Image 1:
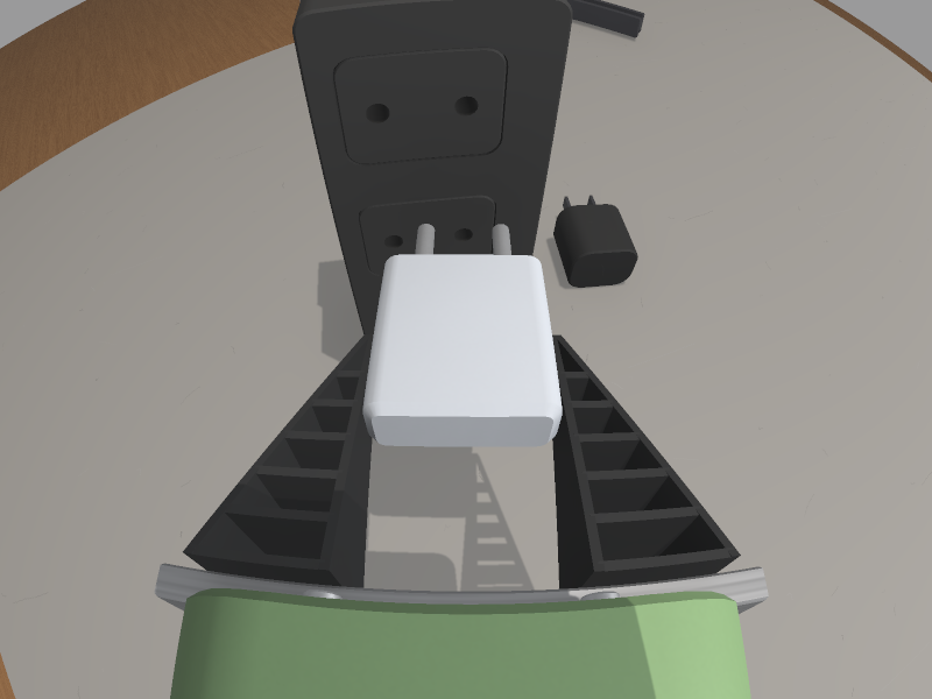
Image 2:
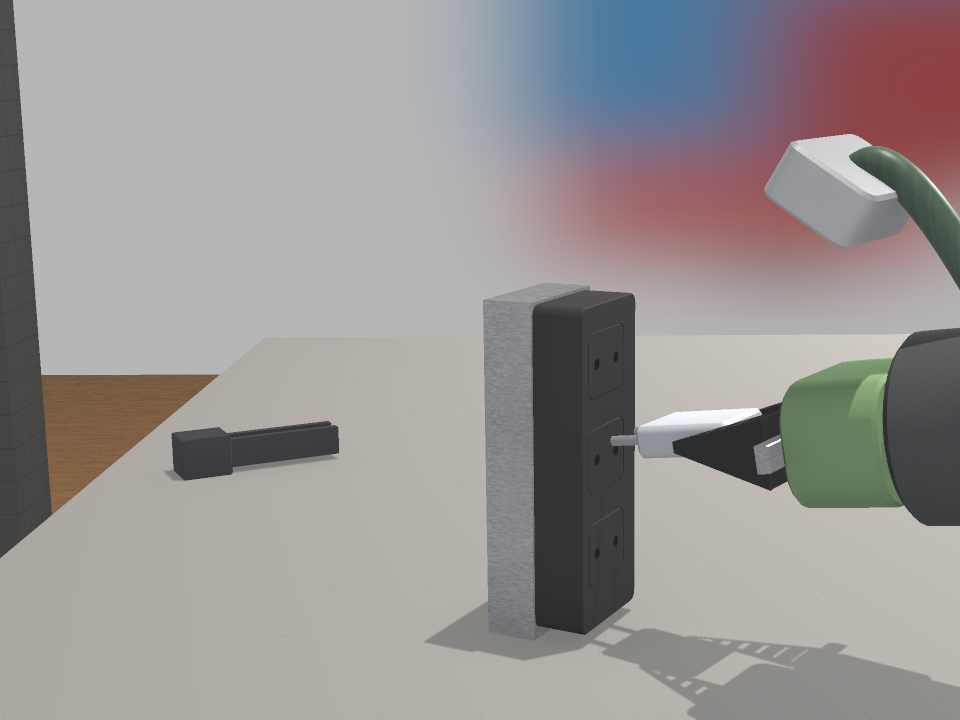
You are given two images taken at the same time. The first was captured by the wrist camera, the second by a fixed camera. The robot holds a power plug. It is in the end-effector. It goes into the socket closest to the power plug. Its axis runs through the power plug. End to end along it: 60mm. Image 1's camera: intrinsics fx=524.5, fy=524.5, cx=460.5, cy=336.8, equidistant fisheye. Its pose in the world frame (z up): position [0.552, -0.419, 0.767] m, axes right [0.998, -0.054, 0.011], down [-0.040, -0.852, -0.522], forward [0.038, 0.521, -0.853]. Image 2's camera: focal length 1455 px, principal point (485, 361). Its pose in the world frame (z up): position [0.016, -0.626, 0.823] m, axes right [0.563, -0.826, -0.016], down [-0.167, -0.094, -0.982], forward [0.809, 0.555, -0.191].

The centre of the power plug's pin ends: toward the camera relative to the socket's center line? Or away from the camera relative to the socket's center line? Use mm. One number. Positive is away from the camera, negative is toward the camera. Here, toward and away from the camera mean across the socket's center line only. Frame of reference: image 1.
-6.1
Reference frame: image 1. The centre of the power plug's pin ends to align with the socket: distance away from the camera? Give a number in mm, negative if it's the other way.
+6.1
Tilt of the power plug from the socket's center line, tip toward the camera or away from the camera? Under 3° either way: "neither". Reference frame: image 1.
away
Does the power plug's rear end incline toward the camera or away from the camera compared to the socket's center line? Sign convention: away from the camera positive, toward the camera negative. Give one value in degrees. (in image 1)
-11
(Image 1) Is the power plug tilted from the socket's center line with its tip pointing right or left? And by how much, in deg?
7° right
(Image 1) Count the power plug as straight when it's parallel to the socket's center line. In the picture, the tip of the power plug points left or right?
right
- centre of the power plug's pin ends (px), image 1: (463, 229)
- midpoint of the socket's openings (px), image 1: (428, 238)
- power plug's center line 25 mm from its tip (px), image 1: (463, 297)
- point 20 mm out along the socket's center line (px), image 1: (436, 297)
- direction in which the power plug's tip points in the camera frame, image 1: [0.01, -0.75, 0.66]
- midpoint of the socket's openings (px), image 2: (606, 455)
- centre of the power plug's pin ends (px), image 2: (624, 436)
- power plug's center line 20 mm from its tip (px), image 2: (663, 434)
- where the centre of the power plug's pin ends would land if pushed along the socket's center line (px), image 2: (615, 435)
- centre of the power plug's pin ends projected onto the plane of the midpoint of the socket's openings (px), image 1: (461, 217)
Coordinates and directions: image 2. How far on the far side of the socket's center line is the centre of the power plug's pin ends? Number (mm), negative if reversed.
+6.6
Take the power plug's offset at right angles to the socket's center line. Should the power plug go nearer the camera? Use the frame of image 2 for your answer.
Yes
